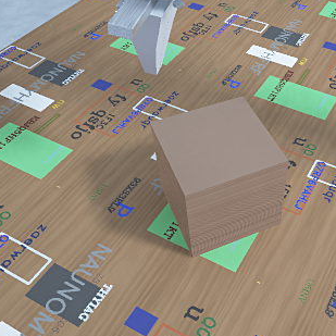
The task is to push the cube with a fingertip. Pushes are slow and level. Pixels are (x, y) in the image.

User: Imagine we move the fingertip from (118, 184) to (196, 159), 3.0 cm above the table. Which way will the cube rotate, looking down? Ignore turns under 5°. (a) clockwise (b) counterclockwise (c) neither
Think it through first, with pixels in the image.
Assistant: In the image, it goes mostly right.
The center of mass is at (218, 175).
The push's line passes above the center of mass.
Pushing right, above the center of mass, turns it clockwise.
Answer: a
